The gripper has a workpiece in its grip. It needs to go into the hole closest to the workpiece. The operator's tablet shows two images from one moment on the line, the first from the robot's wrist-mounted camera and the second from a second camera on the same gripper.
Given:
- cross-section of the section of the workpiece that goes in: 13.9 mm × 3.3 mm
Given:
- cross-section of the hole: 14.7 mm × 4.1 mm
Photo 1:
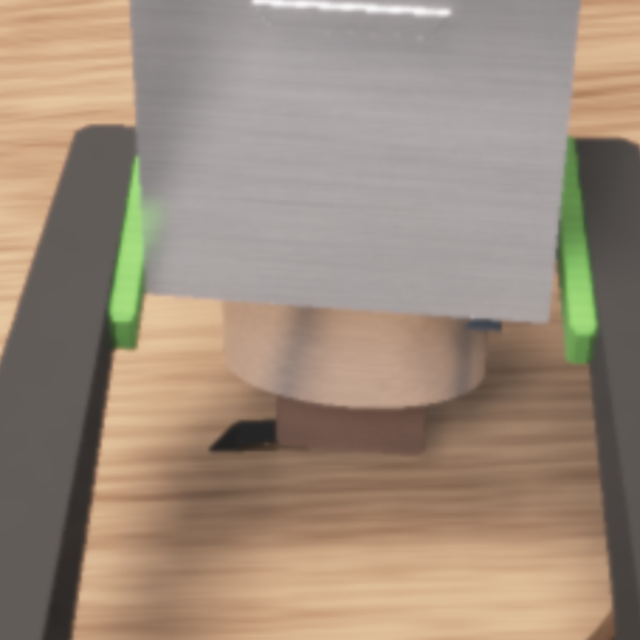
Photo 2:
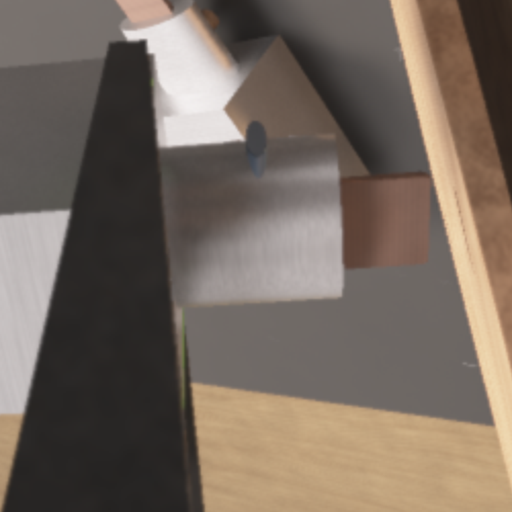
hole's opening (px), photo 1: (282, 434)
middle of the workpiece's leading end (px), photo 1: (351, 438)
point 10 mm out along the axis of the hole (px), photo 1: (262, 365)
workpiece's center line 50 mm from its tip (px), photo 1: (362, 8)
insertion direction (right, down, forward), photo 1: [0.18, 0.77, 0.61]
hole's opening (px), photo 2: (463, 227)
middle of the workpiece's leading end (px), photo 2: (427, 211)
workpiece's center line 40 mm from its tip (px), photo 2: (80, 236)
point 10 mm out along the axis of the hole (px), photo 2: (380, 245)
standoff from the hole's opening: 3.7 mm
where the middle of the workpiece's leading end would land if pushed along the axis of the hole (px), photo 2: (459, 204)
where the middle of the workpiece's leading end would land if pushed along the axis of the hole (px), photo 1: (357, 463)

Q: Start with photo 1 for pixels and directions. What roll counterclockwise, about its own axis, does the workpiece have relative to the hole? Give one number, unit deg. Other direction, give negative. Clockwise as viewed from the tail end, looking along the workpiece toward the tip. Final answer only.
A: 1

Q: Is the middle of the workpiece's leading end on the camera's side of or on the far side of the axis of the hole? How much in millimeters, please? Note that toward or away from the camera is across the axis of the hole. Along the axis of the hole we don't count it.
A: camera's side, 6.3 mm

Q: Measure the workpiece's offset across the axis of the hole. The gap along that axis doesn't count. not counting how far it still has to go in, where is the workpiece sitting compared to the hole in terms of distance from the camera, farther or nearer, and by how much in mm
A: nearer, 6.3 mm

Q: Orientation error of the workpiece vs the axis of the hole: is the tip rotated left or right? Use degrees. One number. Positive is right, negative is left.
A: -11

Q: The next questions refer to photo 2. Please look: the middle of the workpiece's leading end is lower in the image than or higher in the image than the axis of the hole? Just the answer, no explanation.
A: higher

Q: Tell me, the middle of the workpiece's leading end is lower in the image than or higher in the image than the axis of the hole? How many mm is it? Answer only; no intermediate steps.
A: higher, 2.7 mm

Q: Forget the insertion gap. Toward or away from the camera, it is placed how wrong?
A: Too much toward the camera
